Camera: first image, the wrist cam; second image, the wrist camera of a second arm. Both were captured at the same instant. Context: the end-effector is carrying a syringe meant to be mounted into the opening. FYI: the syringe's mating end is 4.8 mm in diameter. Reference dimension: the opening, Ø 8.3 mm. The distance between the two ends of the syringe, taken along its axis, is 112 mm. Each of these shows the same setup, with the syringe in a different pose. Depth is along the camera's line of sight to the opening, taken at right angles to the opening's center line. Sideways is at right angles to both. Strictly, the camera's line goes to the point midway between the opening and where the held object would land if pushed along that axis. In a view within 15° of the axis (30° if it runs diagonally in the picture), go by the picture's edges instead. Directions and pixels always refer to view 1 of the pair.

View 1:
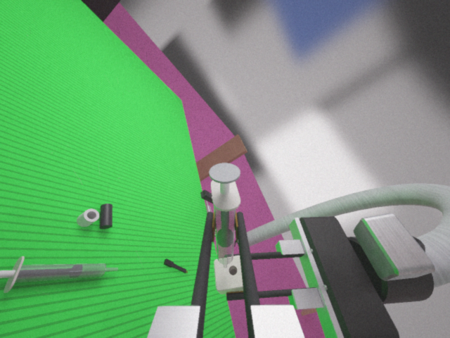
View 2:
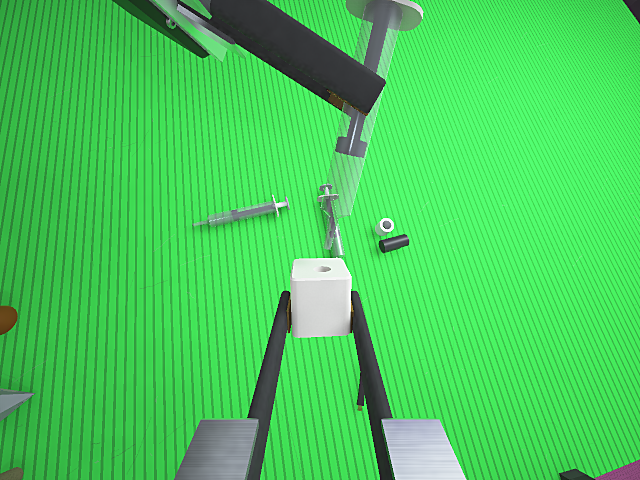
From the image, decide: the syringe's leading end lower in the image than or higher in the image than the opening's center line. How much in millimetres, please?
1.9 mm higher
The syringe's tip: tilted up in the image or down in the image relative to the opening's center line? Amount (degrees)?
13° down
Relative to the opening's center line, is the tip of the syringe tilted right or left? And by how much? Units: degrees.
4° left
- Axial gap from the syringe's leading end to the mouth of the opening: 8.5 mm

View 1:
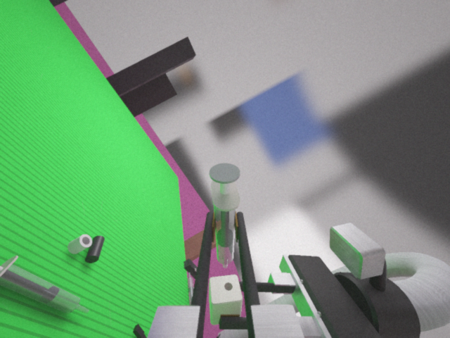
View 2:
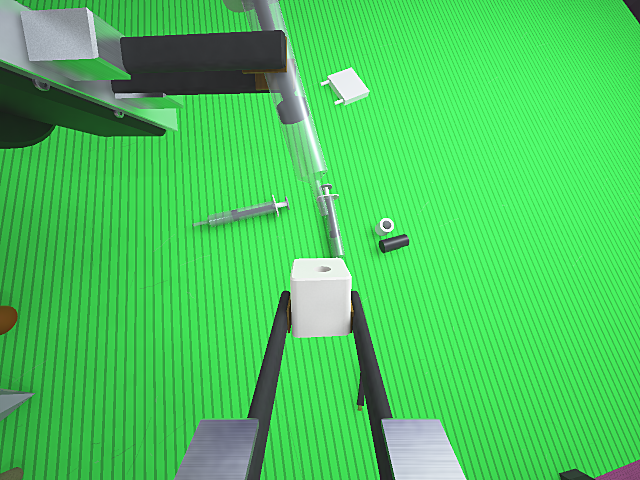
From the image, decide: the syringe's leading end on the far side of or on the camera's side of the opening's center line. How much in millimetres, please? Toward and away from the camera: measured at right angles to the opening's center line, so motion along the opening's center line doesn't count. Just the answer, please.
0.7 mm to the far side
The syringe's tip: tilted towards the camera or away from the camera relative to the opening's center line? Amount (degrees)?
17° away
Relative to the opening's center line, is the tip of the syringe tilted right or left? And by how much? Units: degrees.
1° right
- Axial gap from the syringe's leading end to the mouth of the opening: 25.2 mm

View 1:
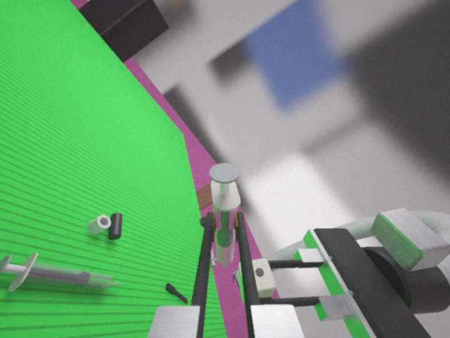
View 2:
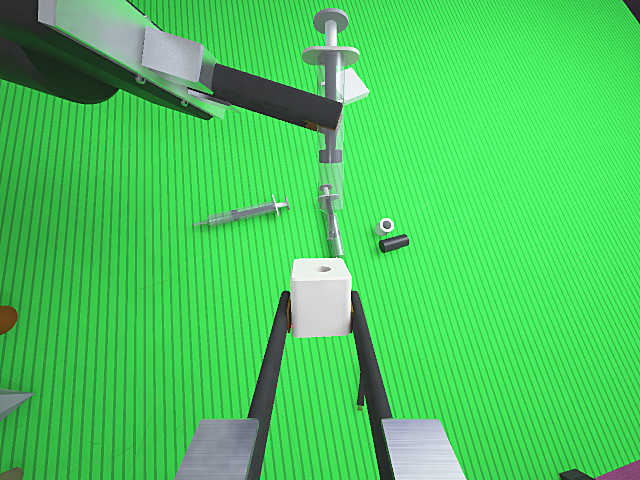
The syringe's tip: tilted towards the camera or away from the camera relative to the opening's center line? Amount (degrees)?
0°
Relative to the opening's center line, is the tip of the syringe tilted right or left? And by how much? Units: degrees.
0°
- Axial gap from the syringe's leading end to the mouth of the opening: 6.7 mm

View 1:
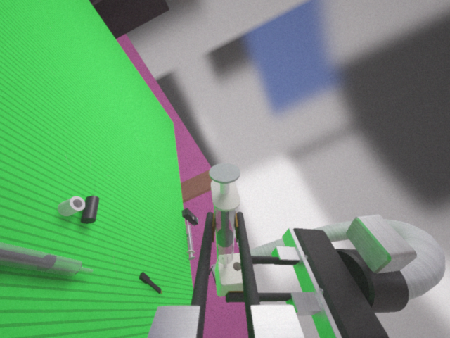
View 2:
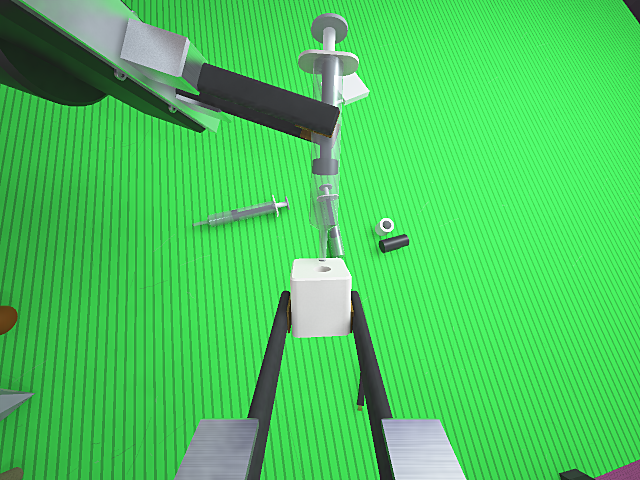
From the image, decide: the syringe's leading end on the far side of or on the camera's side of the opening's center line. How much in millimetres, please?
4.9 mm to the camera's side
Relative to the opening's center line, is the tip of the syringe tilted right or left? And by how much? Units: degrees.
7° right
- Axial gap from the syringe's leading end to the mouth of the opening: 0.4 mm
